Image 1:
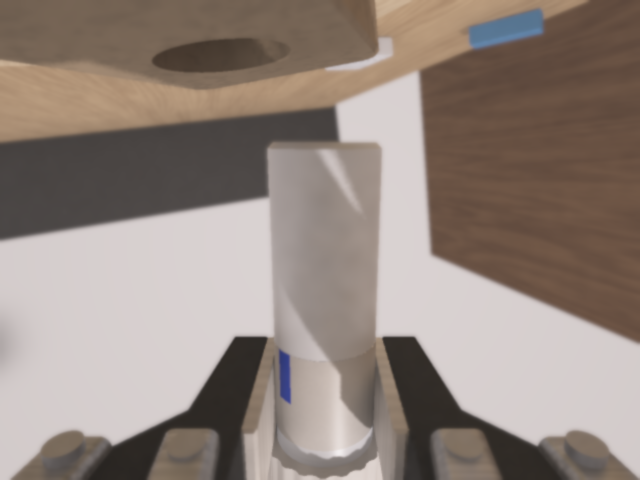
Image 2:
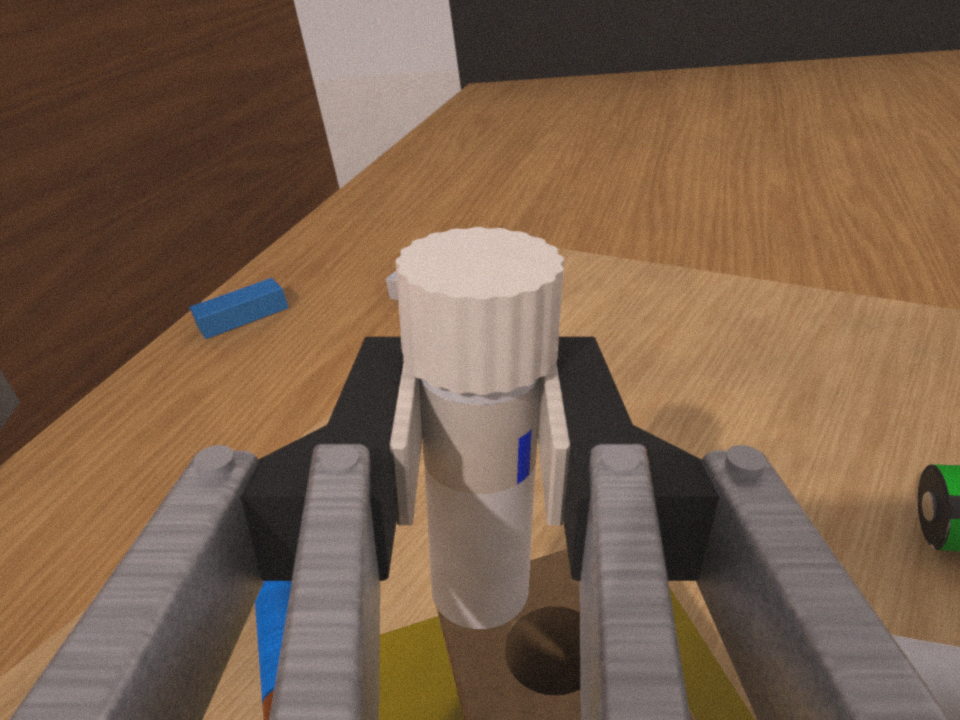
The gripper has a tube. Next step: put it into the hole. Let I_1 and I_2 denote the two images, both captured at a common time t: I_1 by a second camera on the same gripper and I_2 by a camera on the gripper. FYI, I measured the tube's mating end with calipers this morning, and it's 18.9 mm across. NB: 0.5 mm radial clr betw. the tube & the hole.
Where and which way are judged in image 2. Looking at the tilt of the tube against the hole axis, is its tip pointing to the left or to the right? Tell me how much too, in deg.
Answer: 7° left
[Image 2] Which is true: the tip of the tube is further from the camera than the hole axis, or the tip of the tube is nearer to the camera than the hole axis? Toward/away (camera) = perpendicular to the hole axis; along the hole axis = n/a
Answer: further
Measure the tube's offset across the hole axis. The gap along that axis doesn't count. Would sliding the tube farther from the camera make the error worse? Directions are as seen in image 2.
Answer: Yes
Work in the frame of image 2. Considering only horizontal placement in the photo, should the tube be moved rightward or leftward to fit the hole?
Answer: It should be moved rightward.
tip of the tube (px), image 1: [324, 142]
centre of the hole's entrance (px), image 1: [223, 57]
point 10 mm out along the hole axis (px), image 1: [236, 128]
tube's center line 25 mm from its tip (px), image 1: [324, 284]
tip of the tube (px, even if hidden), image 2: [480, 590]
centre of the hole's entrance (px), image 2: [554, 648]
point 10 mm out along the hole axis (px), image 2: [550, 616]
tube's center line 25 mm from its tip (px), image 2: [480, 496]
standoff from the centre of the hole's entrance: 13.8 mm
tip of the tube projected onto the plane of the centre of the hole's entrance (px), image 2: [488, 633]
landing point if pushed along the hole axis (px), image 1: [313, 52]
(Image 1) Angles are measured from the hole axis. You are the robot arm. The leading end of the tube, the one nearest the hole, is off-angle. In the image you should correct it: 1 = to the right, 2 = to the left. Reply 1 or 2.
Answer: 2
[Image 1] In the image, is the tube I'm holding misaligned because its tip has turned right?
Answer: Yes
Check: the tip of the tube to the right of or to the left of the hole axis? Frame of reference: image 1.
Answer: right
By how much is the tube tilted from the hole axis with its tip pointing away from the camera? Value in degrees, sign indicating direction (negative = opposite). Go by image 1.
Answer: -1
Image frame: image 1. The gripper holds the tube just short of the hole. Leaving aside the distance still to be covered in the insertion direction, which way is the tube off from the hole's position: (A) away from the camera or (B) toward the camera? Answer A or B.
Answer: A
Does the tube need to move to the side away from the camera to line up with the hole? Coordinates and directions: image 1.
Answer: No
